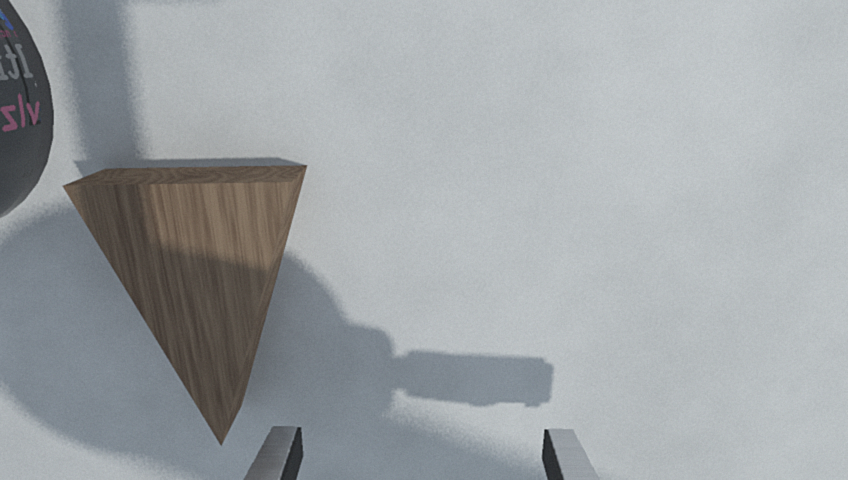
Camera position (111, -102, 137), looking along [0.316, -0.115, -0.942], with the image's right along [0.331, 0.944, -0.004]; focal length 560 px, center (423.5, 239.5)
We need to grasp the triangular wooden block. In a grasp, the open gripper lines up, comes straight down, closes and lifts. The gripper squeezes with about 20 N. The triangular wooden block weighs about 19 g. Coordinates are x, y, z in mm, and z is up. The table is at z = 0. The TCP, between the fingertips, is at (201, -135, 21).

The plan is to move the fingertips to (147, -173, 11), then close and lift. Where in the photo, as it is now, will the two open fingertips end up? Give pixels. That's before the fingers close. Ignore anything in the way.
(81, 287) and (327, 289)

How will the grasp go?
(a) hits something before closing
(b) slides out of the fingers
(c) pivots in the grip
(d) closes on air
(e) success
e
